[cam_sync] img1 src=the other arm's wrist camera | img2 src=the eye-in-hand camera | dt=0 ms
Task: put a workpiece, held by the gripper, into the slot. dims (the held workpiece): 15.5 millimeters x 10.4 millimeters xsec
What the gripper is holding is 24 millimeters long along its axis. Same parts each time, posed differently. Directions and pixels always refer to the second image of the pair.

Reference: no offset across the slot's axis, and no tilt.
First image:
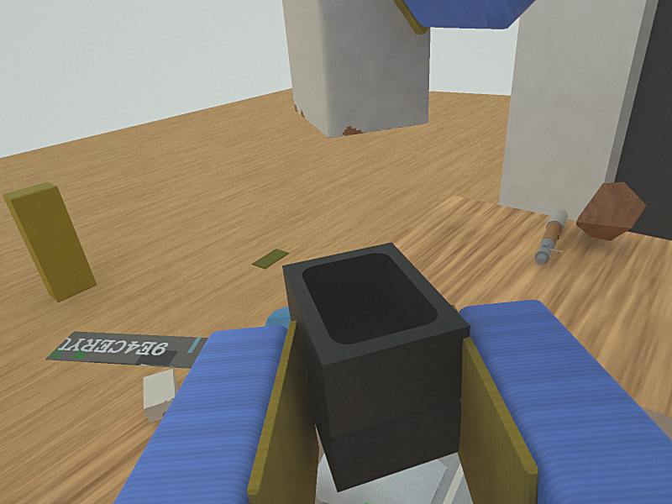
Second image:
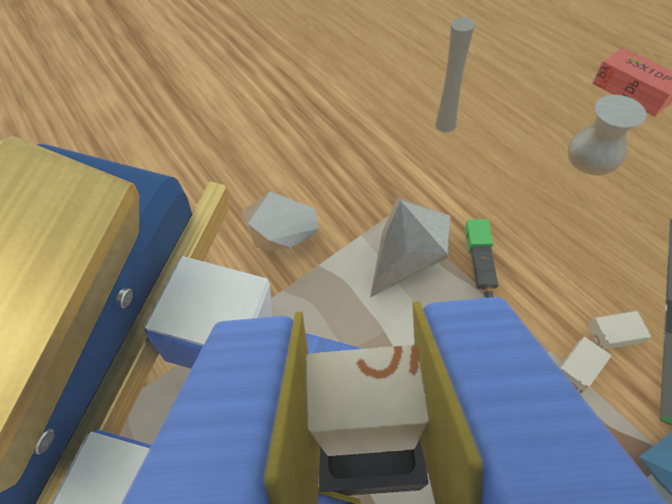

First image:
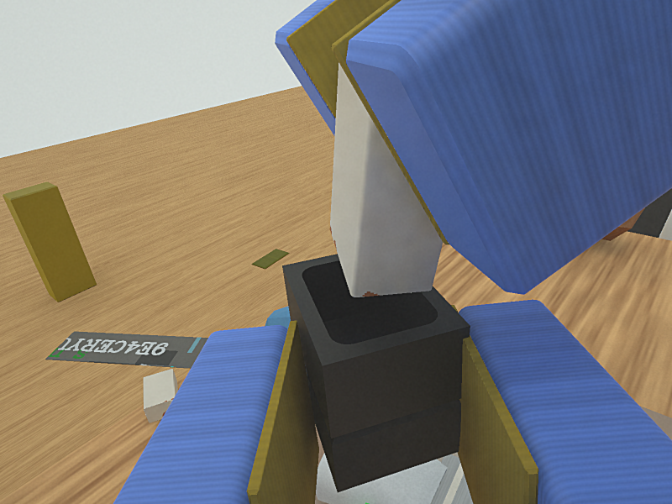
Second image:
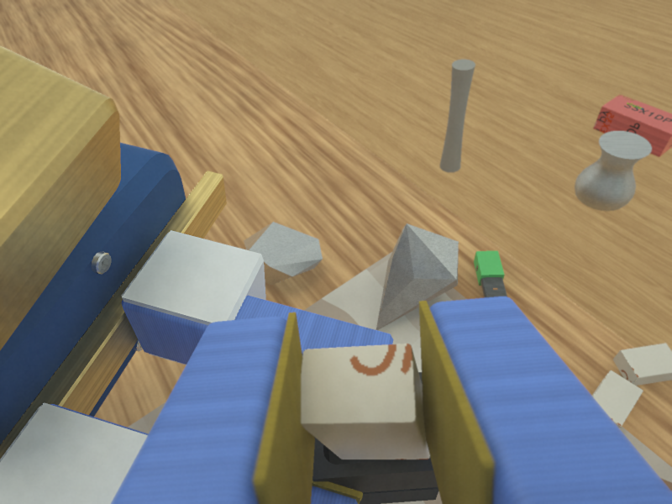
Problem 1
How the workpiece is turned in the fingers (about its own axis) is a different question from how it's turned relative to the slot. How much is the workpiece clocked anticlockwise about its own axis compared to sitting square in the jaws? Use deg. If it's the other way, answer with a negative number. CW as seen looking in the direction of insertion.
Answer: -5.9
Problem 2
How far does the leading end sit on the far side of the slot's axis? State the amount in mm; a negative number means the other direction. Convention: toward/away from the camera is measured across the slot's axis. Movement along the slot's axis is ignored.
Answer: -2.5
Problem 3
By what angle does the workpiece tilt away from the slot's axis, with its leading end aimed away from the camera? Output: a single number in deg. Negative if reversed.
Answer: 5.4
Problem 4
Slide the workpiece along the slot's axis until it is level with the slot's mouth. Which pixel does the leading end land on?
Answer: x=383, y=435
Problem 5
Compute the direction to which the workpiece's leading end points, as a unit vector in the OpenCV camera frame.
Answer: [0.24, 0.56, 0.79]

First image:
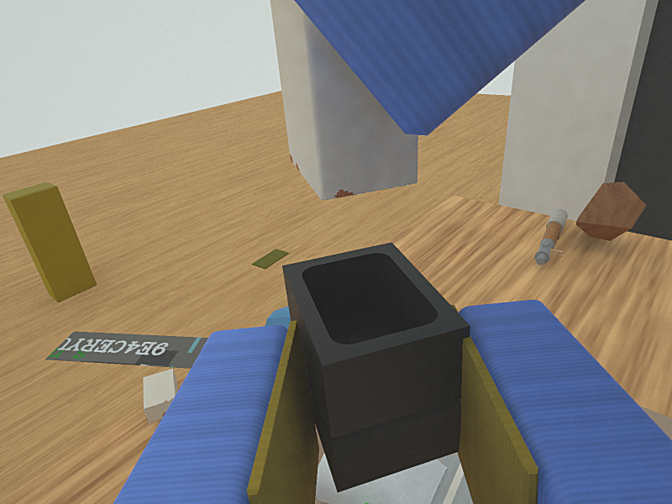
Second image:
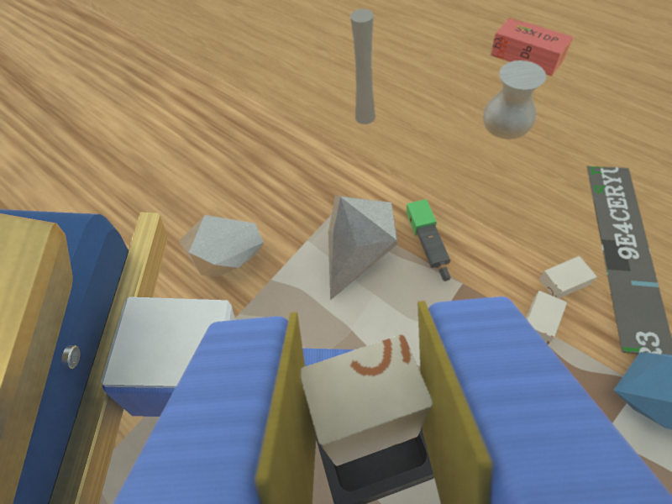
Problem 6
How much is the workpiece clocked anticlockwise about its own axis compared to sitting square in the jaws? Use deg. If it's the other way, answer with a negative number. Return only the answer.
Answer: 14.3
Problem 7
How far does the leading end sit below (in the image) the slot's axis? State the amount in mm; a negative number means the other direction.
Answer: -1.1
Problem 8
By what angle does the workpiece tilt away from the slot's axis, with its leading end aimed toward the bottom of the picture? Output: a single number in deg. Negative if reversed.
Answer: 0.0
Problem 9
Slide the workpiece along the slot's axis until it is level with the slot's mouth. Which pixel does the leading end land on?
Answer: x=369, y=437
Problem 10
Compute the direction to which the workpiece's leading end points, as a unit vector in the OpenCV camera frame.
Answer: [0.08, 0.52, 0.85]

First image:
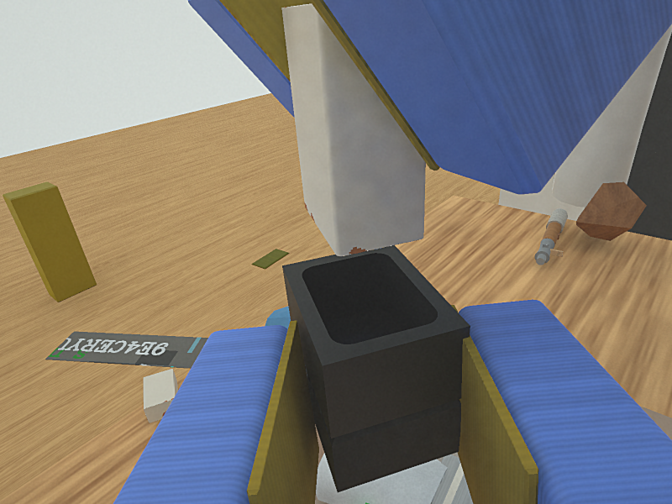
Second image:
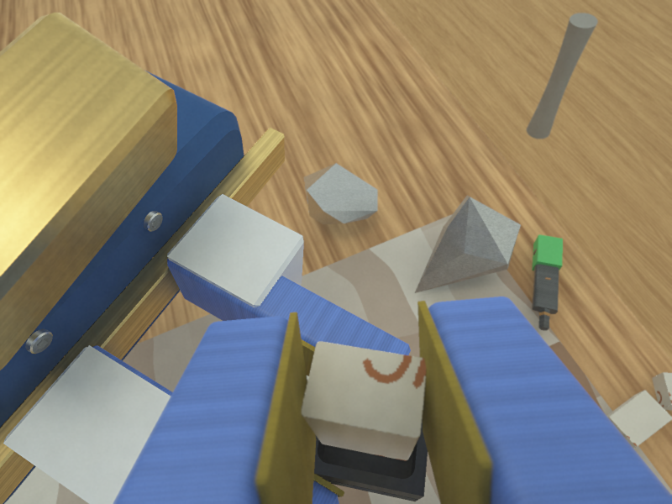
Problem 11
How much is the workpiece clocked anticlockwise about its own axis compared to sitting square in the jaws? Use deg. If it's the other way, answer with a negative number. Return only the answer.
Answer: -14.5
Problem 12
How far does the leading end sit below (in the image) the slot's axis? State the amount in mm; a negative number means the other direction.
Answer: -0.2
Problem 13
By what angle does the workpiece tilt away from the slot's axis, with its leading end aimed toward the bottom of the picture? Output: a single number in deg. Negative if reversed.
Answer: 0.0
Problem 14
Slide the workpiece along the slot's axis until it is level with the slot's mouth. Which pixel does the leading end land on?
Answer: x=369, y=431
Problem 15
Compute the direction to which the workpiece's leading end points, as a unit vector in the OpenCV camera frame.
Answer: [0.08, 0.52, 0.85]

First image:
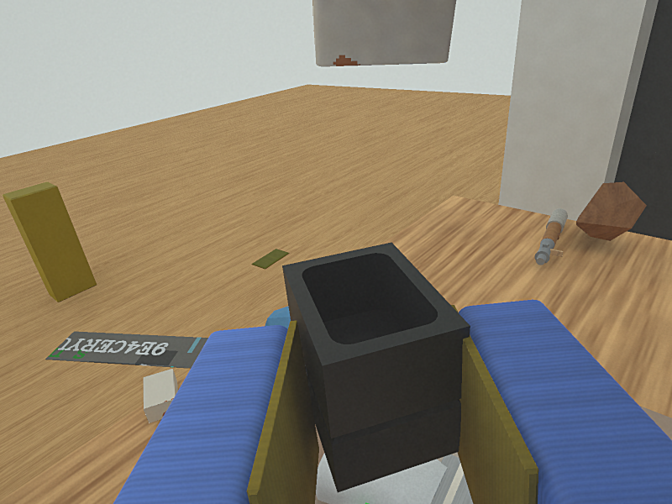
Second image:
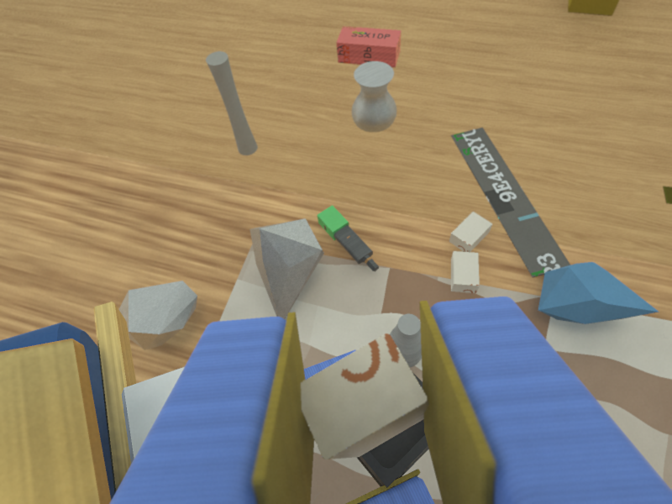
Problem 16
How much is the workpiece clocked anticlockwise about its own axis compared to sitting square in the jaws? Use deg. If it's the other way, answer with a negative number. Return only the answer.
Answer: 23.4
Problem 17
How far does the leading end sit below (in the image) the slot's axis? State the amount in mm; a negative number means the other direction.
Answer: 3.8
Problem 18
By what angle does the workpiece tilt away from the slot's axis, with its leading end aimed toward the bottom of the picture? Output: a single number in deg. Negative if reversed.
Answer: -7.2
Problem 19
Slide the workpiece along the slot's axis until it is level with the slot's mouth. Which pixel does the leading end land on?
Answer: x=379, y=437
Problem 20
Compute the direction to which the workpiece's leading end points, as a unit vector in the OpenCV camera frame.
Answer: [0.21, 0.40, 0.89]
